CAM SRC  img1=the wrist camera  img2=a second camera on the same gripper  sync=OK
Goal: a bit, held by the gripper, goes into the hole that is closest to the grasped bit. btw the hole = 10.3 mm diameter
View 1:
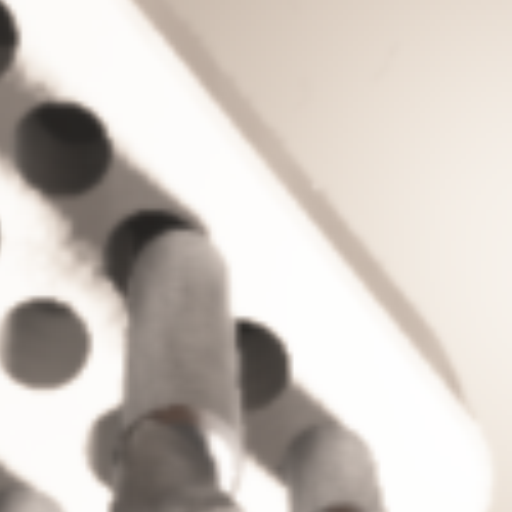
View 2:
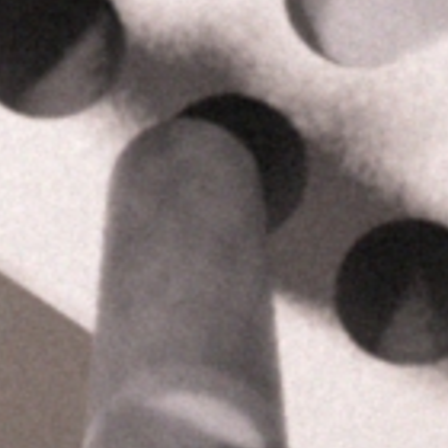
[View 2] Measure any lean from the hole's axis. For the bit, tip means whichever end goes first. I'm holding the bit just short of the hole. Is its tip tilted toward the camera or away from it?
Away from the camera.
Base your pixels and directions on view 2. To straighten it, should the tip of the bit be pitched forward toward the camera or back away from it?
The tip should be pitched forward toward the camera.
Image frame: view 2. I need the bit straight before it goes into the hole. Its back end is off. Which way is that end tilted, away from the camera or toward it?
Toward the camera.
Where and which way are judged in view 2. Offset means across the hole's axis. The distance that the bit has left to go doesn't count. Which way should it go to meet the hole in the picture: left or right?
Right
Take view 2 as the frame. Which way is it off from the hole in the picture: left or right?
Left
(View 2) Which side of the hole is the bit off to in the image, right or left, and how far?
Left, 3 mm
